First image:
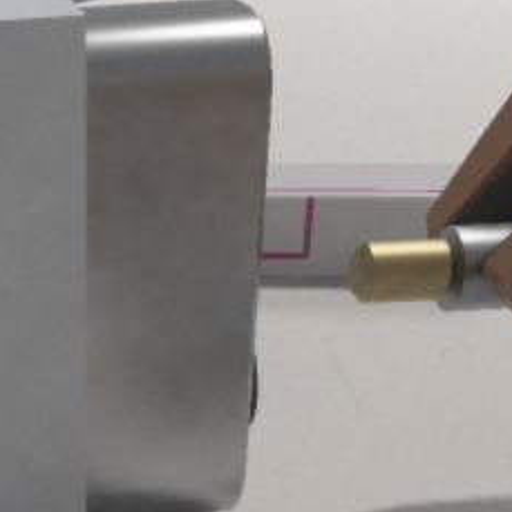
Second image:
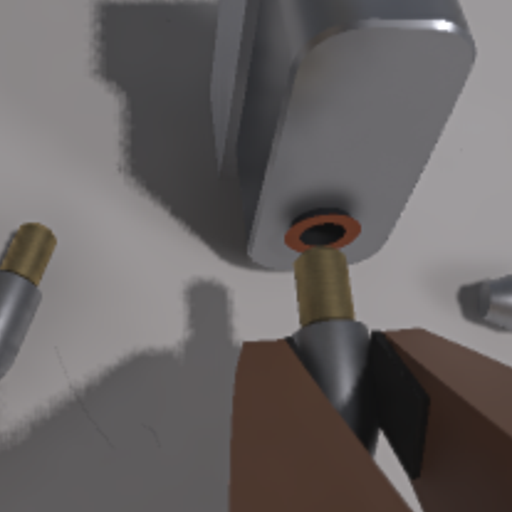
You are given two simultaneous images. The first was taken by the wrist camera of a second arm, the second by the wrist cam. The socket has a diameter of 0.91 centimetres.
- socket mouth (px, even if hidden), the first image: (244, 379)
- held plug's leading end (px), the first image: (354, 273)
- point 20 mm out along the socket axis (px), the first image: (368, 369)
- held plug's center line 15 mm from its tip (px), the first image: (454, 269)
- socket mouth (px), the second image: (322, 234)
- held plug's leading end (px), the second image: (318, 254)
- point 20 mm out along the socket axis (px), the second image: (337, 331)
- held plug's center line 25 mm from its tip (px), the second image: (336, 402)
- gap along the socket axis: 13.7 mm
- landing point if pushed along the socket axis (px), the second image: (307, 183)
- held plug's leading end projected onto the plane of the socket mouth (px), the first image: (263, 280)
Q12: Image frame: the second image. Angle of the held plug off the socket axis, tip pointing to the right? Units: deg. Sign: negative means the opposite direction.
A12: 1
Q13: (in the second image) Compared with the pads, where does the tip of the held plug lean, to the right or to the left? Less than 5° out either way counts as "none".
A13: none
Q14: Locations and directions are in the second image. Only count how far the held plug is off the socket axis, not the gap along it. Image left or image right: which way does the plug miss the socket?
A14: Image left
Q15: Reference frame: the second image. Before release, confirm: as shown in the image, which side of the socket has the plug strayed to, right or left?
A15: Left
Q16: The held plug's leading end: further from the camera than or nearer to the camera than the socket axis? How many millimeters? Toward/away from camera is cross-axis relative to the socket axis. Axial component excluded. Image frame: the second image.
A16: nearer, 19.2 mm
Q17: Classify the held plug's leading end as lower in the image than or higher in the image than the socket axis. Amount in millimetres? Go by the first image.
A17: higher, 14.5 mm
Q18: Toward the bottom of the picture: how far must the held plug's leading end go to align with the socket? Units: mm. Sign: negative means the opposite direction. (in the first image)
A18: 14.5
